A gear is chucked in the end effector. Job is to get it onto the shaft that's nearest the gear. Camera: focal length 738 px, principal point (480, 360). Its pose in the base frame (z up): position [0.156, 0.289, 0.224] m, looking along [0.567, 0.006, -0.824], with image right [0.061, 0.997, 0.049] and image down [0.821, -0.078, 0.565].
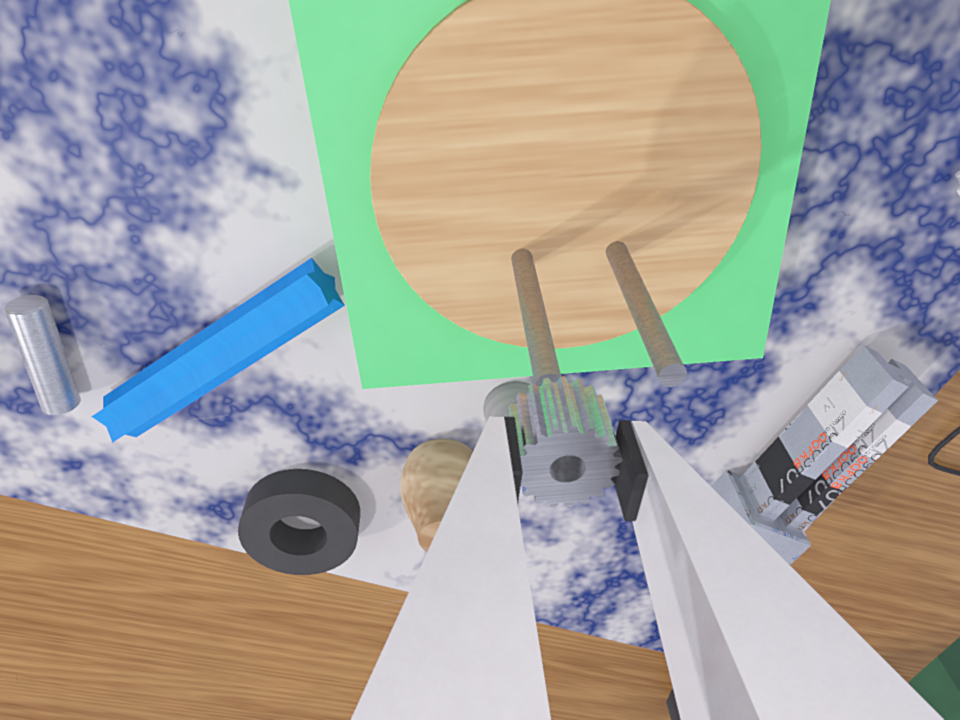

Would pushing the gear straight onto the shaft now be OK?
Yes. It's lined up and straight, so guide it straight on.
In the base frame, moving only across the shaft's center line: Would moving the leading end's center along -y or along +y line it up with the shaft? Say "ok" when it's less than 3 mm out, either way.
ok
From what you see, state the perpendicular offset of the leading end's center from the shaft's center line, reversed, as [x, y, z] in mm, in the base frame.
[-0.3, -0.2, 0.0]
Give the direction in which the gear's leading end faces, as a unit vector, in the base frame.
[0.00, 0.00, -1.00]
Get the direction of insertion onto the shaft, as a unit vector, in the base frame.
[0.00, 0.00, -1.00]
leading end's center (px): (556, 417)
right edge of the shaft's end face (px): (562, 382)
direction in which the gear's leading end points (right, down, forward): [-0.05, -0.57, 0.82]
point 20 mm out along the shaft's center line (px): (562, 446)
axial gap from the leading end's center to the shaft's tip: 10.6 mm
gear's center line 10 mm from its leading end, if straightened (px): (563, 449)
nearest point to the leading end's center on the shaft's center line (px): (555, 416)
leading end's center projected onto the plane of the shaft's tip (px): (549, 386)
